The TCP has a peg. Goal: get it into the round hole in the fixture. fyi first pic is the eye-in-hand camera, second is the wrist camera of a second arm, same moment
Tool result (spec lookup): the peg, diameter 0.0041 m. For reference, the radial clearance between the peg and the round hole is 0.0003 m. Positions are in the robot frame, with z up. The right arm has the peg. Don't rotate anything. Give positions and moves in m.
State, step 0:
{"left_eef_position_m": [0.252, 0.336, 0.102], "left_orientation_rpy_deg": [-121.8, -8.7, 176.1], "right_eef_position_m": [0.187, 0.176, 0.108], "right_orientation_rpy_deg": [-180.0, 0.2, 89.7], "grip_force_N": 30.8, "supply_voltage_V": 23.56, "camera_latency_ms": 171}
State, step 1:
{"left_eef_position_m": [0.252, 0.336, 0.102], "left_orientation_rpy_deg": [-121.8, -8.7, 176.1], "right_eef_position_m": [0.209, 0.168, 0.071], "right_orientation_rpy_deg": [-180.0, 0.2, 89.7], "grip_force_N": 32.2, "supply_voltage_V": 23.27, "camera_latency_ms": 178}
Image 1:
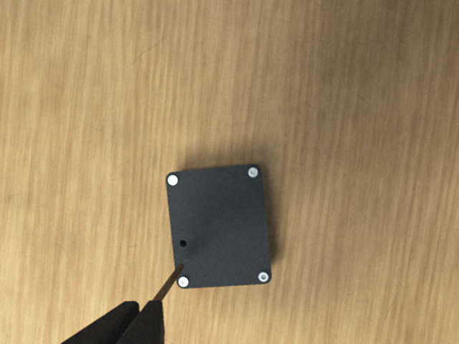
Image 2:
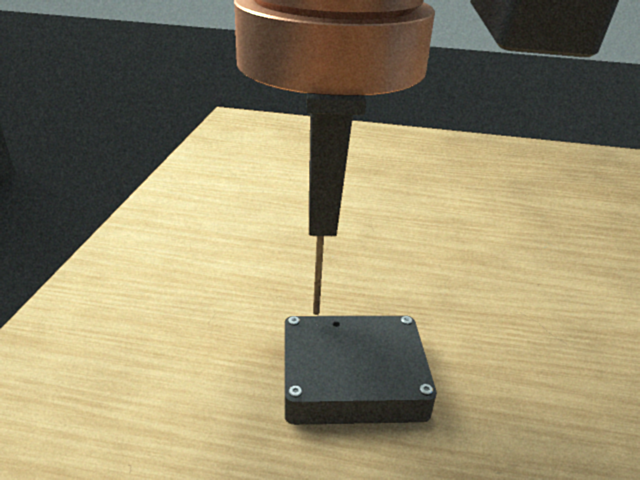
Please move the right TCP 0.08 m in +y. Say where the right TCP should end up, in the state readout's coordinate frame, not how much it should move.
[0.209, 0.248, 0.071]
